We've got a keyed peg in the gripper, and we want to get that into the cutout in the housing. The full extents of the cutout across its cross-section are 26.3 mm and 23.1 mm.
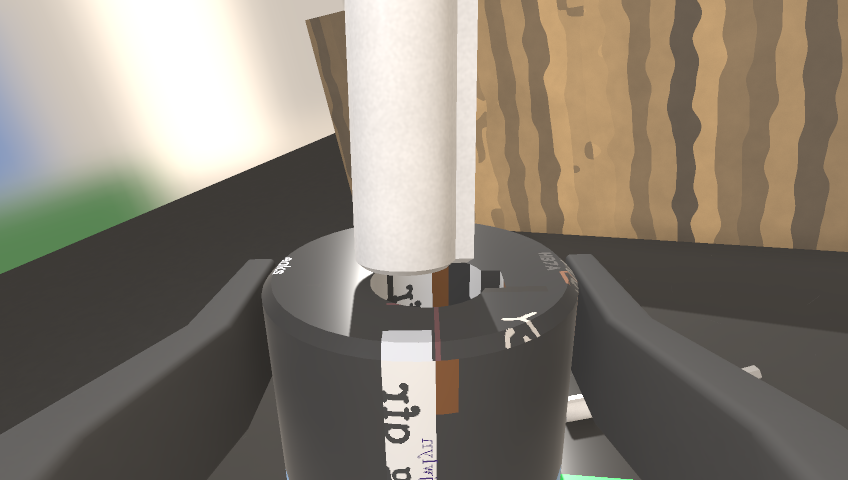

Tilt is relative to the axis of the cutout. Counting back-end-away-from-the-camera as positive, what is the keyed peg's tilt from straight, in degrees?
6 degrees
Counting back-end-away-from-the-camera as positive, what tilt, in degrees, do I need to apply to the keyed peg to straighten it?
-6 degrees
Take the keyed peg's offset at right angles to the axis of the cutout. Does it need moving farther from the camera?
No.
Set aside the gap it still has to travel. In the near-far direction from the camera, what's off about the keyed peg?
It's too far from the camera.
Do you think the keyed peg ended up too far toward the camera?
No
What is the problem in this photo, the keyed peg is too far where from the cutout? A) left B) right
A
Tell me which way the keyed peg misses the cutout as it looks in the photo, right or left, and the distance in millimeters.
Left, 4.4 millimeters
